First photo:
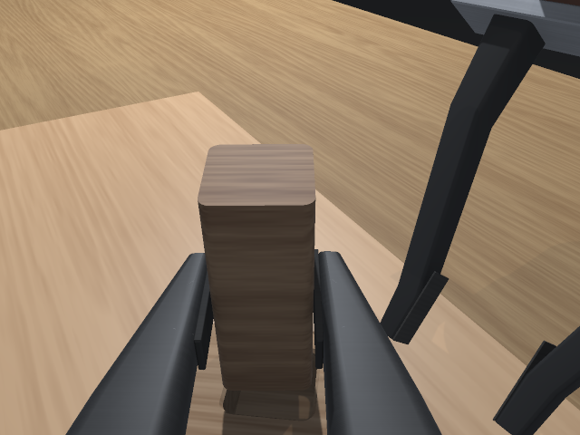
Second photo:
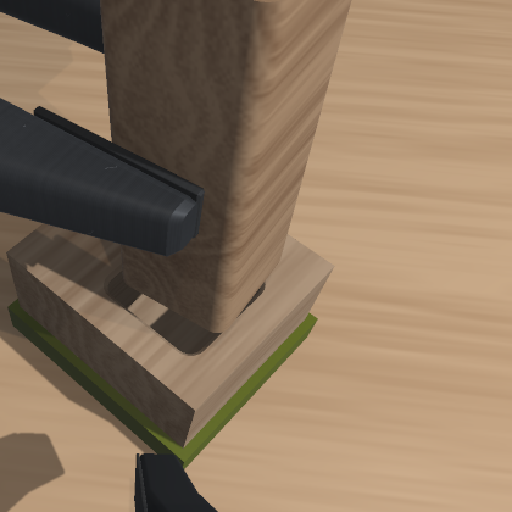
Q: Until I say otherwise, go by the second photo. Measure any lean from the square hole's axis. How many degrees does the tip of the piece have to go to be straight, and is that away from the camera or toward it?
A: 2°, away from the camera

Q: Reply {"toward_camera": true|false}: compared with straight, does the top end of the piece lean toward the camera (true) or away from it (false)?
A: {"toward_camera": false}

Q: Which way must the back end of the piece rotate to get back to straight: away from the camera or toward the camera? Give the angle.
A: Toward the camera, 2°

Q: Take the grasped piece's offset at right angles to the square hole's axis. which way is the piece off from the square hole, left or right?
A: right

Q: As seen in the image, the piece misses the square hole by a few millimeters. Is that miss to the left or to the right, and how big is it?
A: To the right, 2.9 mm

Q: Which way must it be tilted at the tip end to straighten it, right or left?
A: left

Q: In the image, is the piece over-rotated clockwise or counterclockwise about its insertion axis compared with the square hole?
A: counterclockwise
